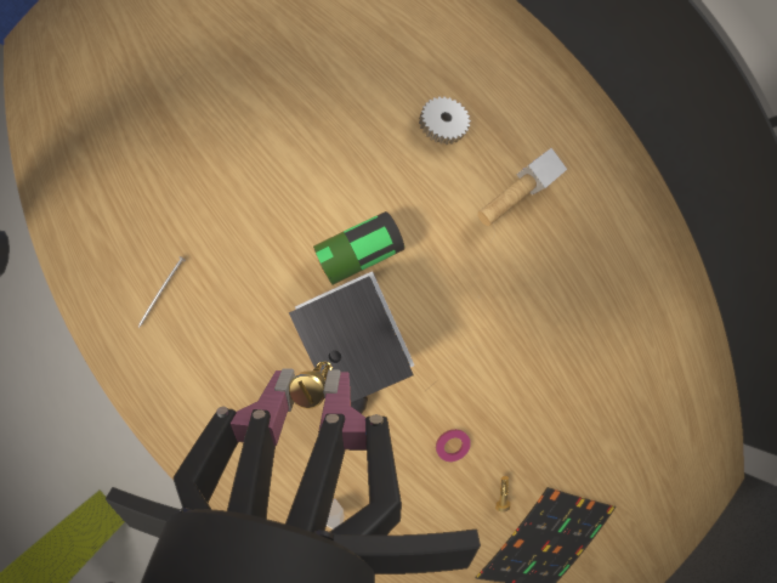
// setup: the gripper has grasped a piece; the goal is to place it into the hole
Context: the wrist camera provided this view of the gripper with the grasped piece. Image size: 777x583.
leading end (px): (324, 368)
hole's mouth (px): (334, 356)
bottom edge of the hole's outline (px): (335, 363)
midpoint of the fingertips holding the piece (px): (312, 380)
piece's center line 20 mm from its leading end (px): (316, 379)
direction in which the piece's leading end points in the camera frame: [0.02, -0.03, 1.00]
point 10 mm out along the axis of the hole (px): (332, 360)
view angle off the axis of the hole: 15 deg
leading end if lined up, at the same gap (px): (324, 374)
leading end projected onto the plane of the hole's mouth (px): (335, 351)

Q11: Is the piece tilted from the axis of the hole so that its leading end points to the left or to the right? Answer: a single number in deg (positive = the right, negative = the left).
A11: 2

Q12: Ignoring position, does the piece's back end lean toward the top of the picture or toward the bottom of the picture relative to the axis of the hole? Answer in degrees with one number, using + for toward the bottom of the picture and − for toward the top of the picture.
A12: 0

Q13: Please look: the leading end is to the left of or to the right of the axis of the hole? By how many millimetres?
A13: right, 0.3 mm

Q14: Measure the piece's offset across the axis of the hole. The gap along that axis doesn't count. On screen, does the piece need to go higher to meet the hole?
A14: No

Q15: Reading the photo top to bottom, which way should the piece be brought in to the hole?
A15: Toward the bottom
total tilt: 2 deg
